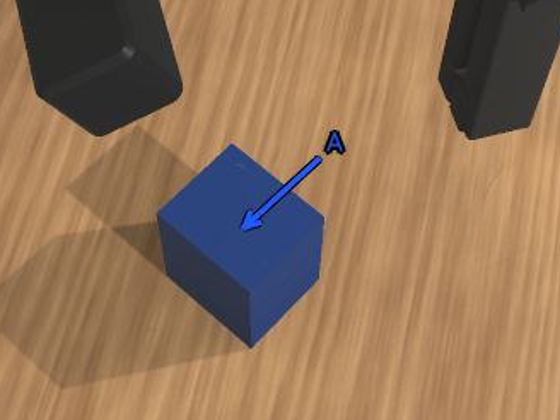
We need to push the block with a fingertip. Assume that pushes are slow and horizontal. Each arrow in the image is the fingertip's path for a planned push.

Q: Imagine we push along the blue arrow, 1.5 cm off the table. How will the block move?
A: It slides, and turns counterclockwise by about 15° (seen from above).
